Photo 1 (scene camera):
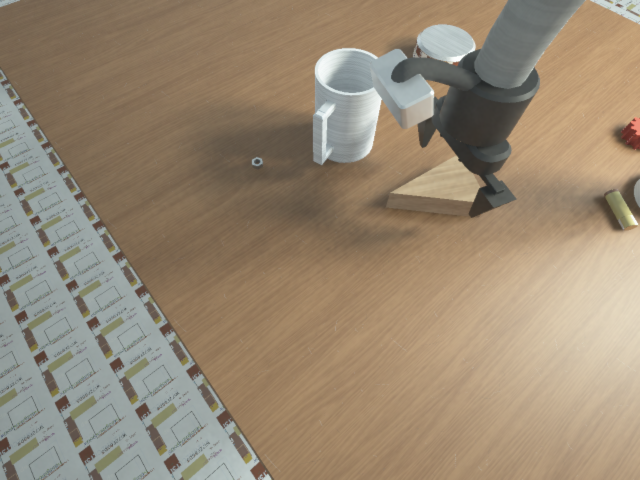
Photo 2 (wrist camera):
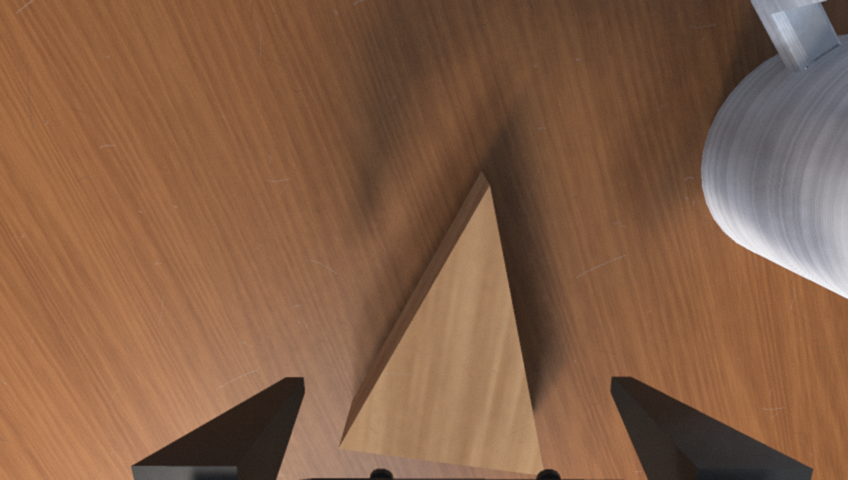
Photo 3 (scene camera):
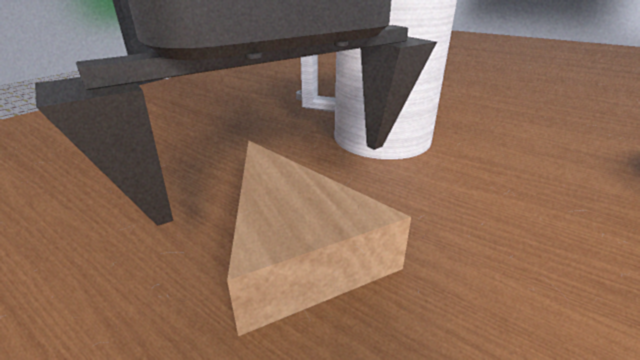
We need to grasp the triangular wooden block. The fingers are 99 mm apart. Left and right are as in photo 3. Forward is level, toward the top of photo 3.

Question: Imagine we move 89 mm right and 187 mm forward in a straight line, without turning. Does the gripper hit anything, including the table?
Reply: Yes.
